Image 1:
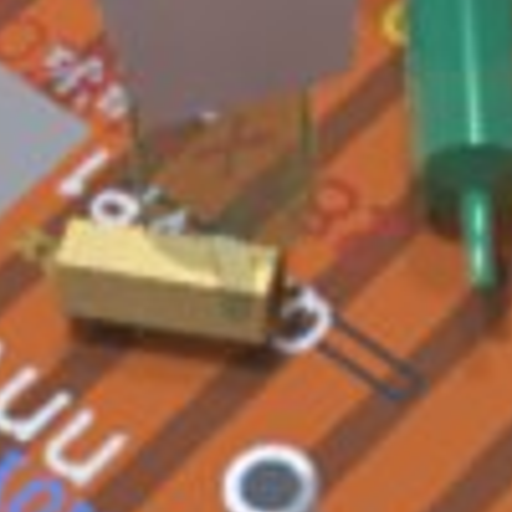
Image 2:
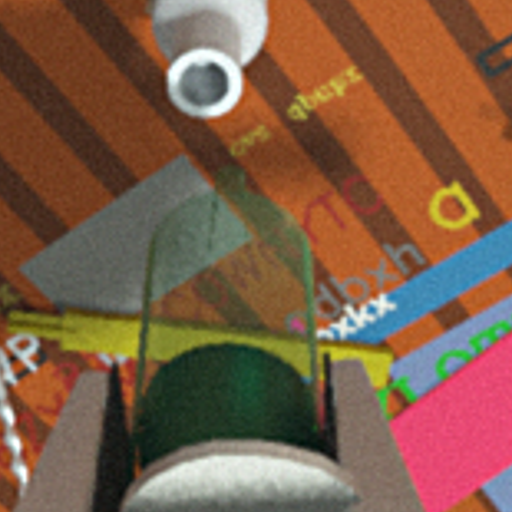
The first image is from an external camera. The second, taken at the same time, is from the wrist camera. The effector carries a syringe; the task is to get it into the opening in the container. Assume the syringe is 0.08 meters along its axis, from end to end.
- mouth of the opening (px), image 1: x=269, y=485
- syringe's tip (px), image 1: x=237, y=308
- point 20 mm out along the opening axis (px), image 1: x=251, y=378
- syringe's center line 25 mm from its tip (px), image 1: x=223, y=147
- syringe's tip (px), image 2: x=230, y=177
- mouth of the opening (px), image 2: x=204, y=83
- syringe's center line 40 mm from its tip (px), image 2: x=227, y=409
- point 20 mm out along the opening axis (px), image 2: x=199, y=151
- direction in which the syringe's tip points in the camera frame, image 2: [-0.02, -0.67, 0.74]
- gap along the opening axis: 26.8 mm
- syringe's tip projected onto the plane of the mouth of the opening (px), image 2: x=233, y=83
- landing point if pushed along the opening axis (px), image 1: x=262, y=456
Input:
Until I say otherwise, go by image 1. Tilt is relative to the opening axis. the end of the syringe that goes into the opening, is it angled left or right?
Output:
left
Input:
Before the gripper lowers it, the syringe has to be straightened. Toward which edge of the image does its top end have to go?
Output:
Left
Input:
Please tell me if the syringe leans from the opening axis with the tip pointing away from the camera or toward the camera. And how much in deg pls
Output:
0°
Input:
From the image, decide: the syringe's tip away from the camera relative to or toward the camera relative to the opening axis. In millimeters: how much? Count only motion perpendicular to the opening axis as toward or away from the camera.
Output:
away, 3.6 mm
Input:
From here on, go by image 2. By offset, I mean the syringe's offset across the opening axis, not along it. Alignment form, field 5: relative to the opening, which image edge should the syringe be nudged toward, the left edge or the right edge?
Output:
Left edge
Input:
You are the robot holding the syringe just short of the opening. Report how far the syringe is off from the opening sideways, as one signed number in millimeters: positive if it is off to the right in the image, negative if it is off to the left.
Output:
+3.6 mm
